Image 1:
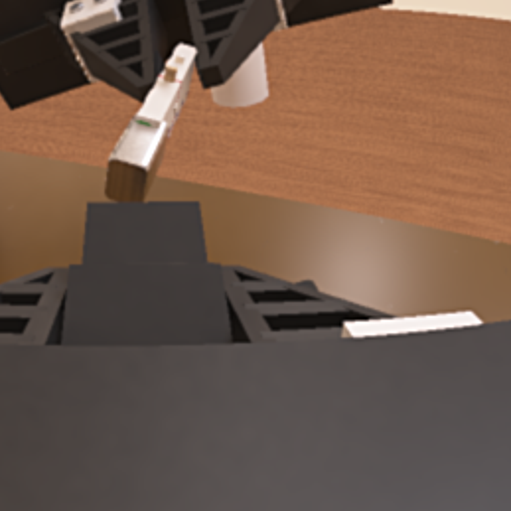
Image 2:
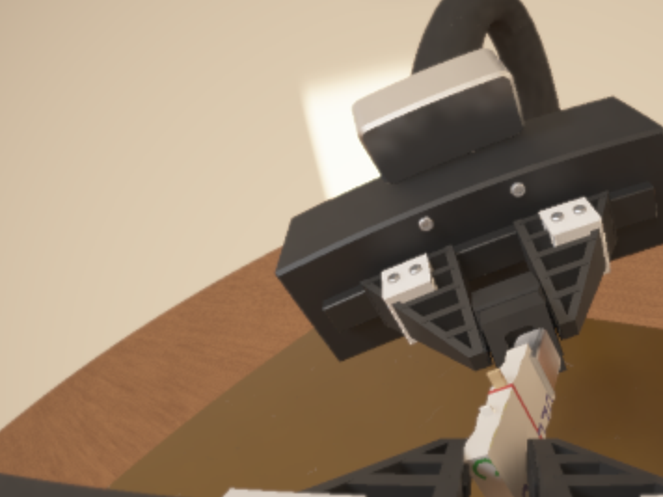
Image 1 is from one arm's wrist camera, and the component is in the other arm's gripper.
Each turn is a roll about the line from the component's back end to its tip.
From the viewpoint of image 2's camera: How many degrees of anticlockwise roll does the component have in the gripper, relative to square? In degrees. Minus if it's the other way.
28.3
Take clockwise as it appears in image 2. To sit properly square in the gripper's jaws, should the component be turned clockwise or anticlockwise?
clockwise
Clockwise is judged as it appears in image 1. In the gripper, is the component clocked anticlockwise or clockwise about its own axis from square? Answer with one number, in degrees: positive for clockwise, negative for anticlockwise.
28.3
